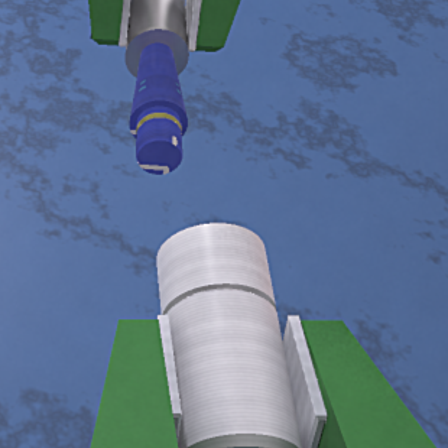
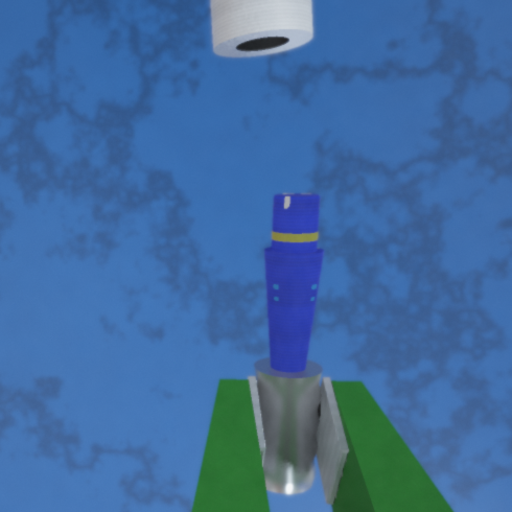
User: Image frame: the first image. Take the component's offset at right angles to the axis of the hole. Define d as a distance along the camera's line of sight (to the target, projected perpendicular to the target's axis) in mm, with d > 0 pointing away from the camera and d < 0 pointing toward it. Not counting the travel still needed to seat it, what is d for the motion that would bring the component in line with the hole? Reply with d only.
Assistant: -3
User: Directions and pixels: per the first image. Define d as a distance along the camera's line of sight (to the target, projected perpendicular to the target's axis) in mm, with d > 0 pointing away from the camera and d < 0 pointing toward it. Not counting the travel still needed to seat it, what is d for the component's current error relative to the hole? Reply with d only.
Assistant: 3
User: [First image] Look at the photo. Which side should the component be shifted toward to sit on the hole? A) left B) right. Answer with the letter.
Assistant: B
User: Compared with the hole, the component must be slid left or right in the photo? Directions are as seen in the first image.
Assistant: Right
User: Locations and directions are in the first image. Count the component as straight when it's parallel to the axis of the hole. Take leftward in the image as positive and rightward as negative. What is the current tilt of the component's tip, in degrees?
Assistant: 2°
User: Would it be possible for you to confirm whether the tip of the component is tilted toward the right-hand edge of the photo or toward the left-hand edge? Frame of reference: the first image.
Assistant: It is tilted toward the left-hand edge.
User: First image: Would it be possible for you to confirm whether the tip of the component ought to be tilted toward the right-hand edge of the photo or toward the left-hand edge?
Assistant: It ought to be tilted toward the right-hand edge.
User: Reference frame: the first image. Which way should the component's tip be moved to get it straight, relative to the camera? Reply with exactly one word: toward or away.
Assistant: away
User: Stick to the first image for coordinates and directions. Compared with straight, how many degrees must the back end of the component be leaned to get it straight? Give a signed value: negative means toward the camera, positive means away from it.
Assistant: -8°
